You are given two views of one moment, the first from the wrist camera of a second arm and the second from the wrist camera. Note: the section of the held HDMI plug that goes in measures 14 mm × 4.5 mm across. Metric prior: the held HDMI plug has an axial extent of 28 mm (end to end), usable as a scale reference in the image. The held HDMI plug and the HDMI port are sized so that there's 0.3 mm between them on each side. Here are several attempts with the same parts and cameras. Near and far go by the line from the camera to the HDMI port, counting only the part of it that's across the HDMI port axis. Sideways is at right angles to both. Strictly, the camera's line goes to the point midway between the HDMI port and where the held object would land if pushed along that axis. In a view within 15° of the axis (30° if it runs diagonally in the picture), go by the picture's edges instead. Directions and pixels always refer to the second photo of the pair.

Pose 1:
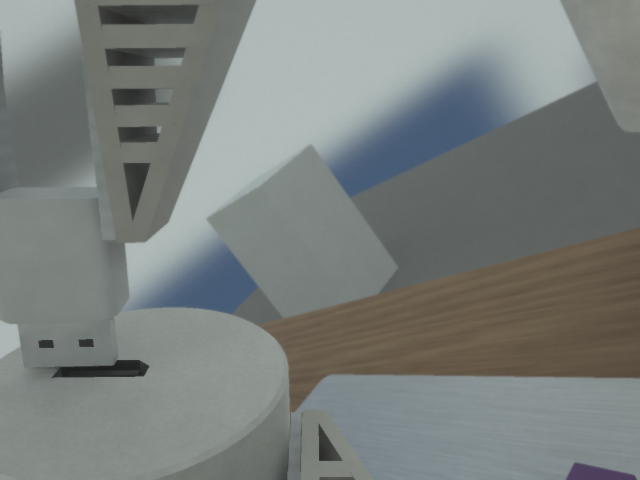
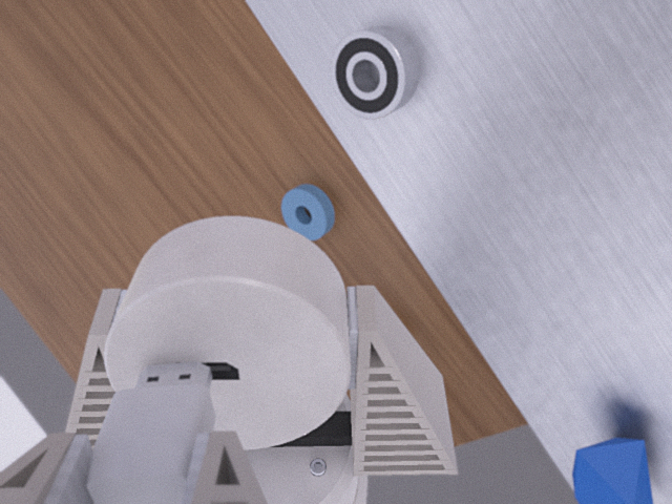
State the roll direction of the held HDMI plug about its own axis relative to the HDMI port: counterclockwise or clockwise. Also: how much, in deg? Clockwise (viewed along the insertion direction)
4° counterclockwise
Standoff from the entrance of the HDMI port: 0.8 mm

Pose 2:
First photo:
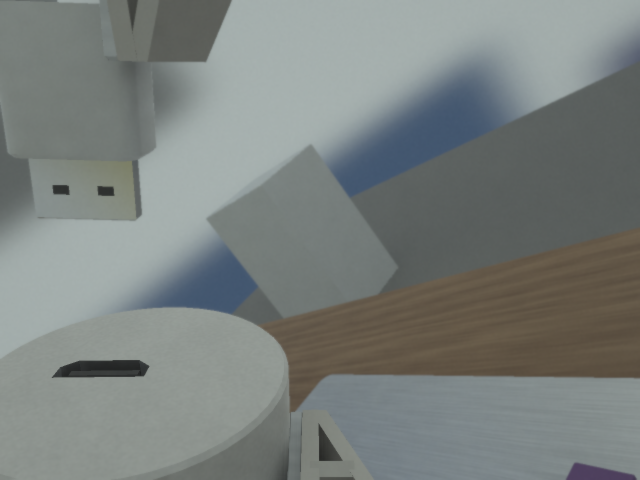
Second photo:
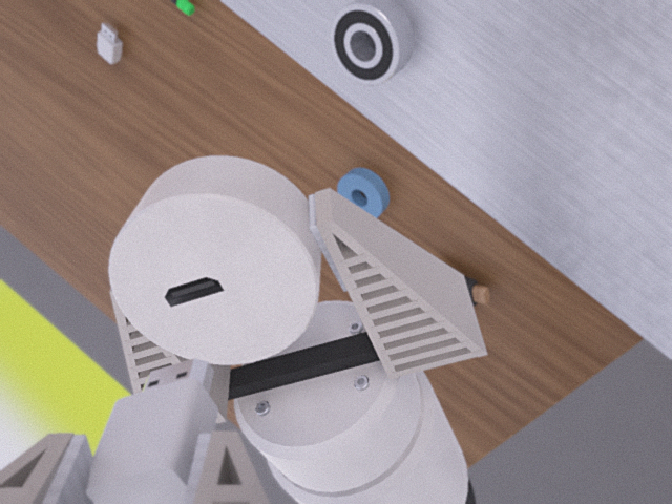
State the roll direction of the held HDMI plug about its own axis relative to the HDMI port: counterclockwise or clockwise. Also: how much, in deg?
0°
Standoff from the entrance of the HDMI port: 26.4 mm

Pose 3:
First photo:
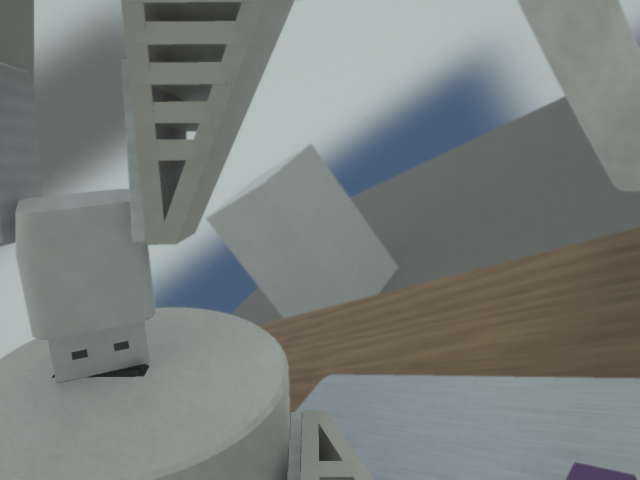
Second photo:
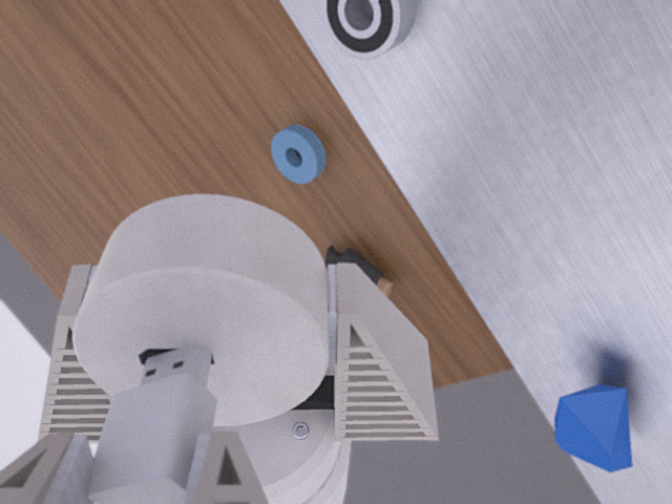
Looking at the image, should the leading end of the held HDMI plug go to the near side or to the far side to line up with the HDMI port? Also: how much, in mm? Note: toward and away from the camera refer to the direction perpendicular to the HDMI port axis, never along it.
0.1 mm to the far side
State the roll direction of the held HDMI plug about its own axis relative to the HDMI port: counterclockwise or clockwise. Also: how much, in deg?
24° counterclockwise
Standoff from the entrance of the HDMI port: 0.2 mm

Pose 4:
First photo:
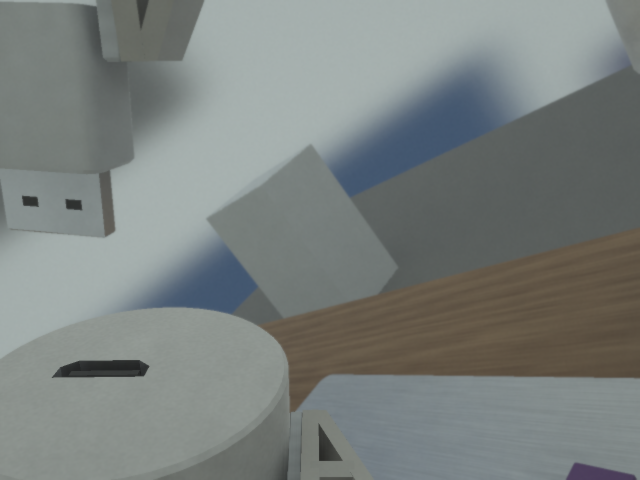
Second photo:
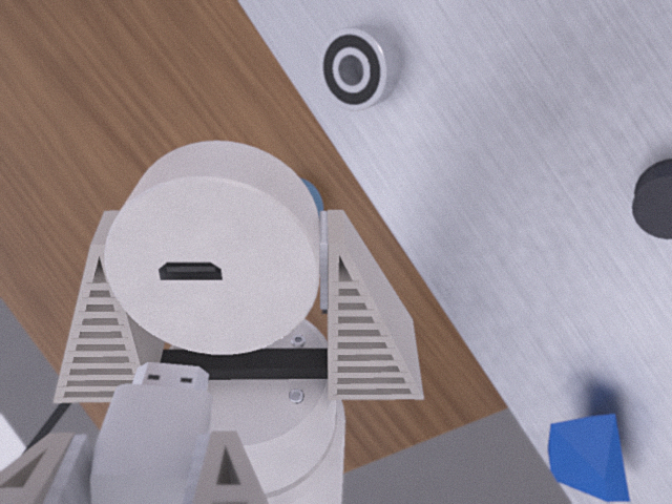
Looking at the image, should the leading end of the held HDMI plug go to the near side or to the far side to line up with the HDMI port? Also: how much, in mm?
6.3 mm to the near side
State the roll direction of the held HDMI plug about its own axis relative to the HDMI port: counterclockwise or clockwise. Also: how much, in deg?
10° clockwise
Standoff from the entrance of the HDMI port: 26.0 mm

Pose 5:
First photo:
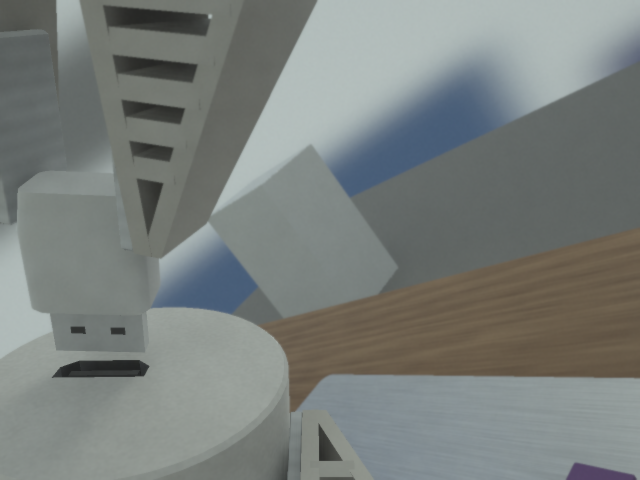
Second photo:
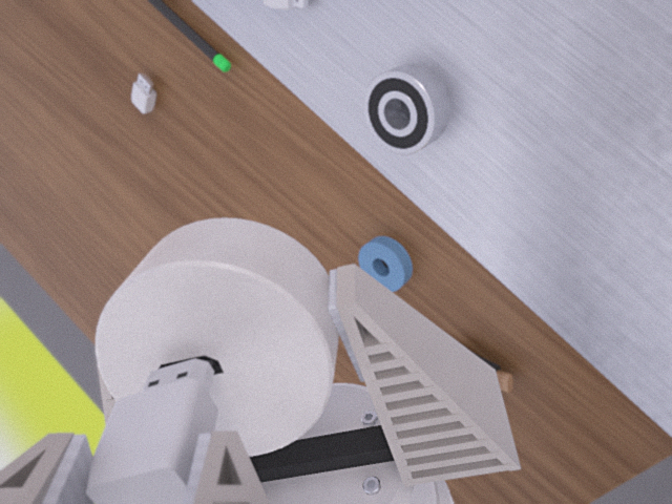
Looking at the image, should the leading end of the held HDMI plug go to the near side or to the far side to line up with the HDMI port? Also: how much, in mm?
1.4 mm to the far side
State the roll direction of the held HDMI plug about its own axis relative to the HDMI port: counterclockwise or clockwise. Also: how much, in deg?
2° counterclockwise
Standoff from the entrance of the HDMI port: 3.3 mm
